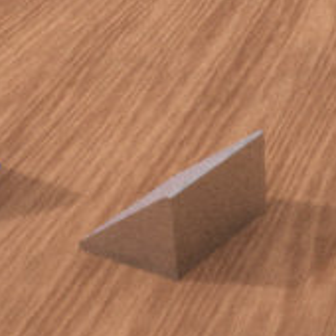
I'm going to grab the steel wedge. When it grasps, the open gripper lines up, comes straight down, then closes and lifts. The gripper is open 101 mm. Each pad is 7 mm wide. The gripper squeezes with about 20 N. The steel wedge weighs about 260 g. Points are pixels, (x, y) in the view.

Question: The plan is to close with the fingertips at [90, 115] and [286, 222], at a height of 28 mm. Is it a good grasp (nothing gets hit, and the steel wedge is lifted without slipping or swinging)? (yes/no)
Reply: no
